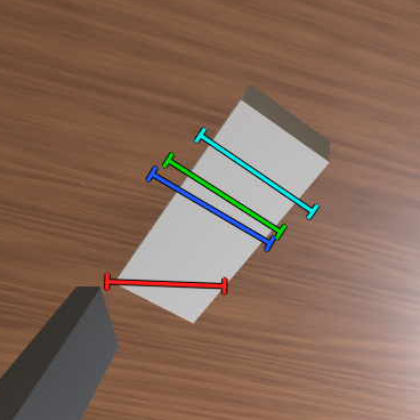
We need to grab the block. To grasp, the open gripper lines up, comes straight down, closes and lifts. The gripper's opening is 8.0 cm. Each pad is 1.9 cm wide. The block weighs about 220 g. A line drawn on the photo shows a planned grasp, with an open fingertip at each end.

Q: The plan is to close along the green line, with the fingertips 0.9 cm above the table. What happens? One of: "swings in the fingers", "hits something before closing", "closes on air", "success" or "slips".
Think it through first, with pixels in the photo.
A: Open fingertips: (168, 160) and (280, 232)
Way in: clear.
The fingers overlap it by 2.1 cm from their tips.
Width at the pads: 5.5 cm
Once gripped, the pads press on it head-on.
Weight: about 220 g
Center of mass: (219, 214), 0.9 cm horizontally from the middle of where it's gripped
The pads can hold that.
Answer: success
